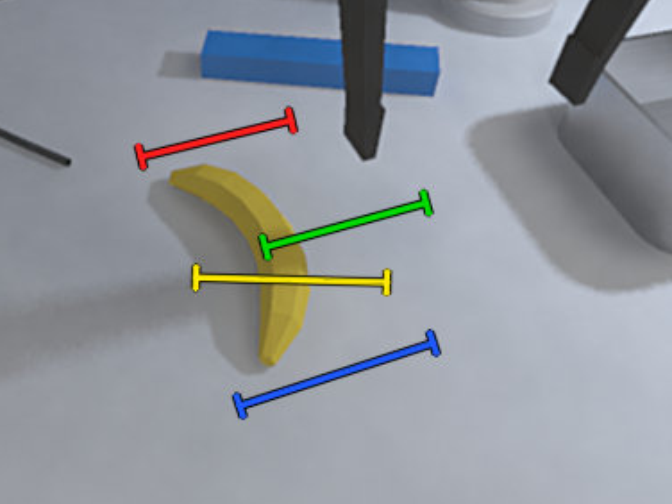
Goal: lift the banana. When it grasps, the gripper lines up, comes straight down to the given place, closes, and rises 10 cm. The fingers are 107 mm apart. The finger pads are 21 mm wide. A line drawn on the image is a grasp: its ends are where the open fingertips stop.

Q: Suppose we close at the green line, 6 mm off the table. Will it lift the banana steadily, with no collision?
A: No
